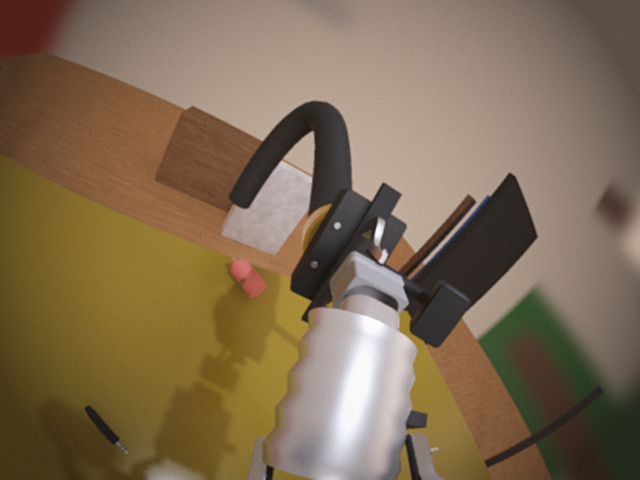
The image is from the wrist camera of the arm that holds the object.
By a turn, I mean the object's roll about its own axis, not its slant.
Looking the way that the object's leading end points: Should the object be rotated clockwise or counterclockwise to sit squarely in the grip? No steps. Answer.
Counterclockwise
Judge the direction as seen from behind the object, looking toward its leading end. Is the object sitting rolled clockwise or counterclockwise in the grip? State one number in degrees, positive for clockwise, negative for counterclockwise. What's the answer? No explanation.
29
